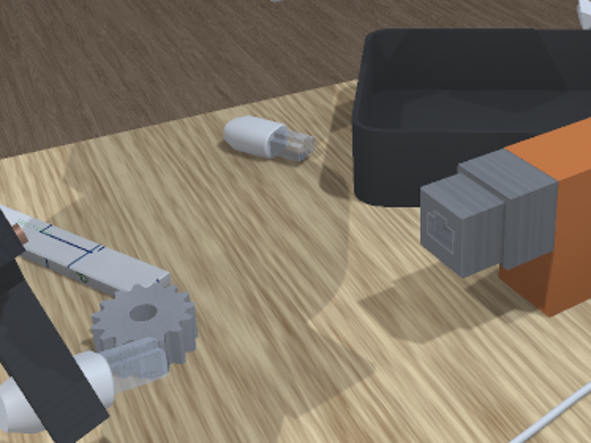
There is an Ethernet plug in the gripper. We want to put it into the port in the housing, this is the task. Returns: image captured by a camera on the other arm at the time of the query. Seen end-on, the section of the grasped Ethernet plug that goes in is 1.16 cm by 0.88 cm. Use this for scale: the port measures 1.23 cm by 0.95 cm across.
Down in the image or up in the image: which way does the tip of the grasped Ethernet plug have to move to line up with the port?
Up

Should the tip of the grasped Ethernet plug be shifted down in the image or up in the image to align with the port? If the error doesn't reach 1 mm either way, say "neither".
Up

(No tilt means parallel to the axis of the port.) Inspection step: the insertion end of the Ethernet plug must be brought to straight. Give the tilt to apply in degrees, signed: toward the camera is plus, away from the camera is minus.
9°

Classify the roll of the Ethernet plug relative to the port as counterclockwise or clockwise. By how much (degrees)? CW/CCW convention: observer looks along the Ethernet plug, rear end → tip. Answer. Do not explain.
Counterclockwise, 24°

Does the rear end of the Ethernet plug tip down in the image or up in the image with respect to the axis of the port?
Up

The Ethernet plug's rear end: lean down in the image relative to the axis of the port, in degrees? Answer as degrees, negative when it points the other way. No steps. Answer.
-3

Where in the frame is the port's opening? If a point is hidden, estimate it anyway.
(440, 232)

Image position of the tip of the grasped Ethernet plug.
(157, 359)

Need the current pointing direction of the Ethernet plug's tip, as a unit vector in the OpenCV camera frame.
[0.79, -0.13, 0.60]

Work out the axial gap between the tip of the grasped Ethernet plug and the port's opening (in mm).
91.0 mm

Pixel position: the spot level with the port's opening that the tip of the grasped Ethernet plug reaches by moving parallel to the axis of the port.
(446, 244)
